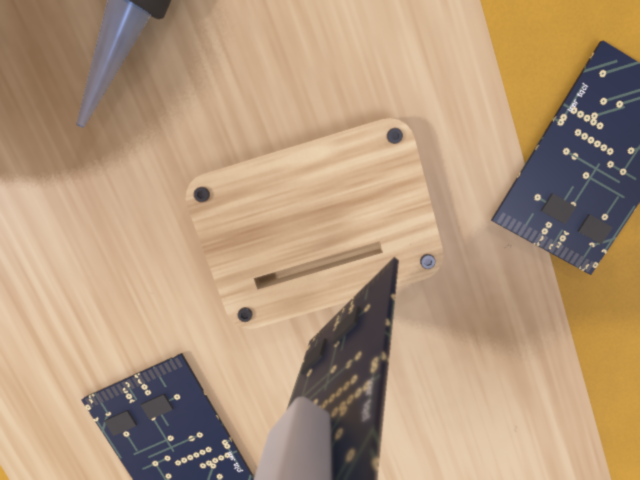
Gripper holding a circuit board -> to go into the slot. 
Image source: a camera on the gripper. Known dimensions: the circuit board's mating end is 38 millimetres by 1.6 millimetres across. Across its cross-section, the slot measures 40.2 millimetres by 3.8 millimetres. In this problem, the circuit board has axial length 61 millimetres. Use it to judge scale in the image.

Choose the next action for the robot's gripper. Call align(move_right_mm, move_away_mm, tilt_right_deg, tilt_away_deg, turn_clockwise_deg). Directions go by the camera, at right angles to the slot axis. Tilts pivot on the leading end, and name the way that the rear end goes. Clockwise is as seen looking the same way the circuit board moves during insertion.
align(-8.5, -6.2, 13, -15, 36)
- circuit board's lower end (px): [351, 303]
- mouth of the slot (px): [318, 265]
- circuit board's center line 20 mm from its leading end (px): [338, 354]
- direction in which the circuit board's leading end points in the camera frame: [0.19, -0.46, 0.87]
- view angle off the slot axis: 16°
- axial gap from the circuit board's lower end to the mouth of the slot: 17.9 mm
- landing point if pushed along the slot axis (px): [347, 282]
